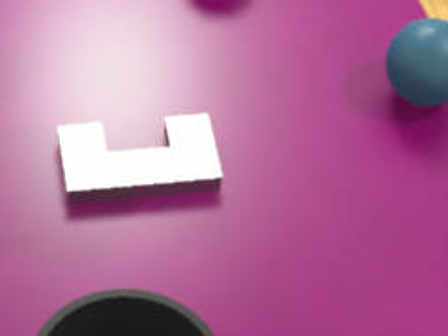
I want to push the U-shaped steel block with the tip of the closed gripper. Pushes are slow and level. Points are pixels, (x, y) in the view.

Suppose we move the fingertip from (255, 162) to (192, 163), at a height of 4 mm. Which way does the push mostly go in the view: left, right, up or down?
left

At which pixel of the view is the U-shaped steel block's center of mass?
(139, 162)

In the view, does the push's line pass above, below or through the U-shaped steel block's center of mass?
Through it

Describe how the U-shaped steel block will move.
It slides along with almost no turn.
